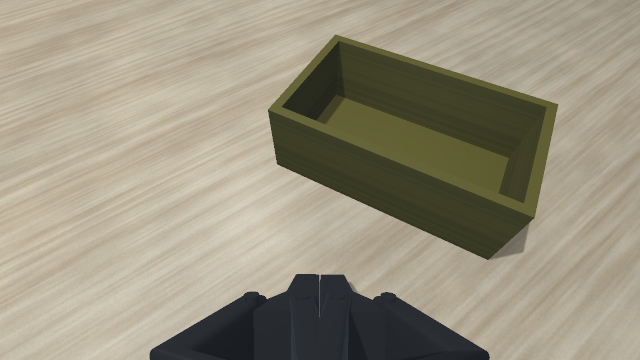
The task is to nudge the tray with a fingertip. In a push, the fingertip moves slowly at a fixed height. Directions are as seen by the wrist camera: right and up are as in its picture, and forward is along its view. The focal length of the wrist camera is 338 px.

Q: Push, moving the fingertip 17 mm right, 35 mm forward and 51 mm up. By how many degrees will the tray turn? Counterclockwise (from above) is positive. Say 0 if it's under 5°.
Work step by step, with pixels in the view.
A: The push goes from (319, 293) to (354, 162).
In the view, it goes mostly up.
The center of mass is at (402, 143). Projected to the push's height, it's at (399, 153).
The push's line passes left of the center of mass.
Pushing up, left of the center of mass, turns it clockwise.
Answer: -14
